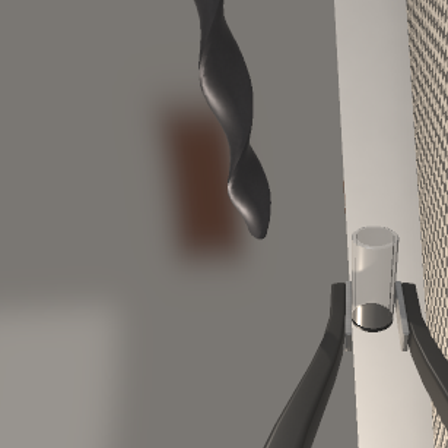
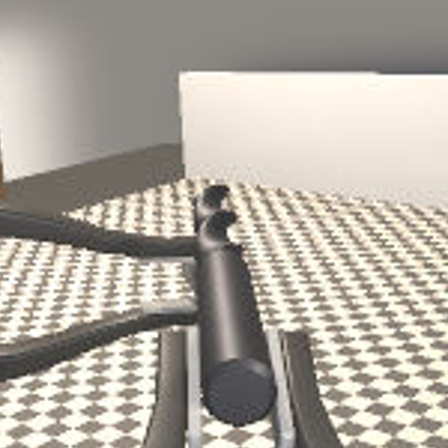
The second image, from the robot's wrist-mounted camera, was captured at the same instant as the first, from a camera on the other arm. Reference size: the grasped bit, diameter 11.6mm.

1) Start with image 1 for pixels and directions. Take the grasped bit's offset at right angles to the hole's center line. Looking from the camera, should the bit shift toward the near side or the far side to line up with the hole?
Far side

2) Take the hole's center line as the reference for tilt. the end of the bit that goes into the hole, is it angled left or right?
right

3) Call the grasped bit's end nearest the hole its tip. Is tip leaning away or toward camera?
away

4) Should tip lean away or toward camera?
toward

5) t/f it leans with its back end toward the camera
true

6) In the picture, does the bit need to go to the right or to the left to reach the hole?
It needs to go to the right.
